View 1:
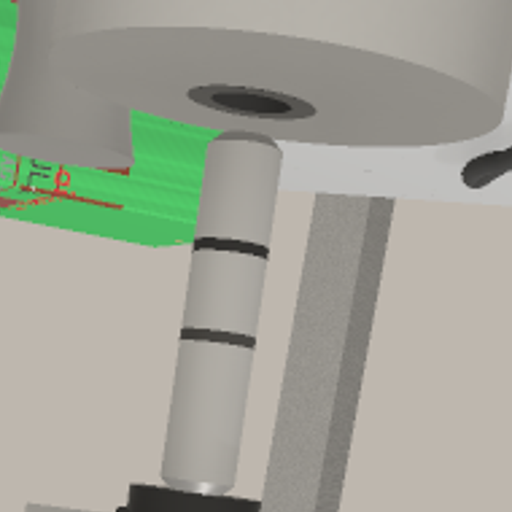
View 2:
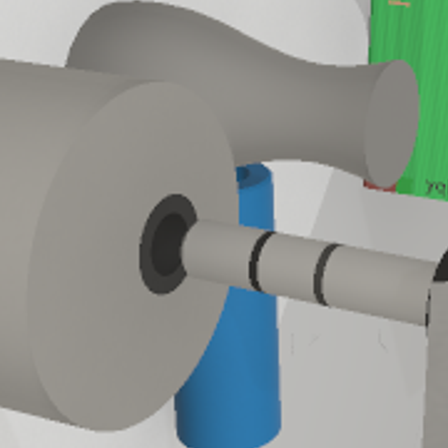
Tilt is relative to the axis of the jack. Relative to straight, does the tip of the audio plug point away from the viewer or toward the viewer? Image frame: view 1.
away
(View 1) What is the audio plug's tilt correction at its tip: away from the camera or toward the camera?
The tip needs 2° toward the camera.
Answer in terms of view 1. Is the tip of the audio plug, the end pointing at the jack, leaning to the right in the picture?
No
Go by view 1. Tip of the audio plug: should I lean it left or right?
Right.
